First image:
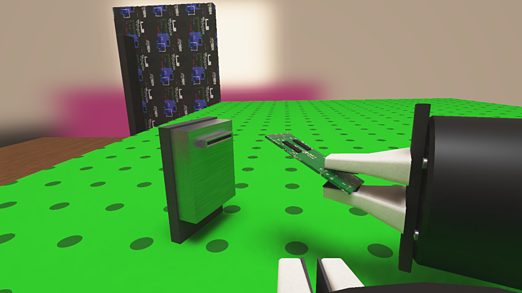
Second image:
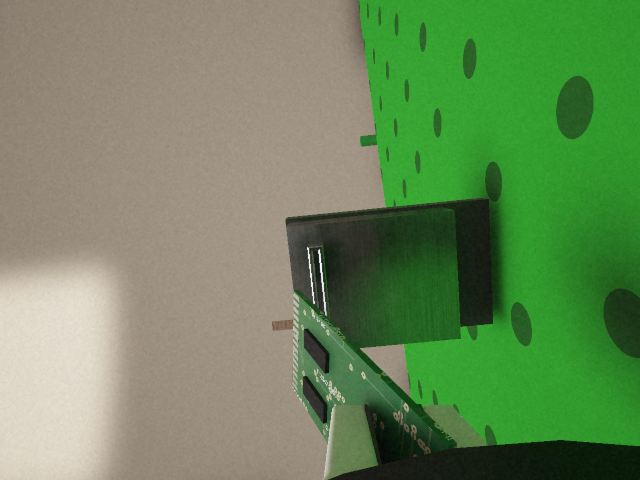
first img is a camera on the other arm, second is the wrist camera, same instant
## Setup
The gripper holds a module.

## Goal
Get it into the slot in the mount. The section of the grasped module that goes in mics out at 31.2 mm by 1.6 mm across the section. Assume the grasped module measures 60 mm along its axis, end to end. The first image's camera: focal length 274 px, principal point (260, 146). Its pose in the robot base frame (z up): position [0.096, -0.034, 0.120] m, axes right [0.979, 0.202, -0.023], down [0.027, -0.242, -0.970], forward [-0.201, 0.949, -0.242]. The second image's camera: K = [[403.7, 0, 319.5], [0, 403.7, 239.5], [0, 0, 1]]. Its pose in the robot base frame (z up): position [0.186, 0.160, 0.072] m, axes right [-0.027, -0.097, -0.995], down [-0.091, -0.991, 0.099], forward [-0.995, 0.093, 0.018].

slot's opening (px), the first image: (220, 139)
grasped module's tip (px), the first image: (277, 134)
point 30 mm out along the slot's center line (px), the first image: (256, 142)
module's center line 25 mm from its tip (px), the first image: (307, 154)
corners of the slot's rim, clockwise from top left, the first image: (207, 142), (232, 134), (232, 136), (207, 145)
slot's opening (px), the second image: (319, 290)
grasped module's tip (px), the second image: (295, 340)
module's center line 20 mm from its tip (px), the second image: (326, 380)
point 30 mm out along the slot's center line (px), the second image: (319, 317)
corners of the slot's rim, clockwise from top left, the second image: (312, 251), (318, 251), (326, 328), (321, 328)
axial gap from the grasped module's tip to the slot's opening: 46.0 mm
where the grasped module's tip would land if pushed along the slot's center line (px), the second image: (302, 293)
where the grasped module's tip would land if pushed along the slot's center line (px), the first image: (219, 130)
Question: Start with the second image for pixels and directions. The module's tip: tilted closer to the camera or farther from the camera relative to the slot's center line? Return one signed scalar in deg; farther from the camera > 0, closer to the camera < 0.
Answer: -6
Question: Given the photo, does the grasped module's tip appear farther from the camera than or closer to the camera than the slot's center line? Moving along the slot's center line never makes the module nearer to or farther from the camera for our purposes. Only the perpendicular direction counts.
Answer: farther
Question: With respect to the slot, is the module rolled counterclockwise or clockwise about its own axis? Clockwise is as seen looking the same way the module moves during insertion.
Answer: clockwise
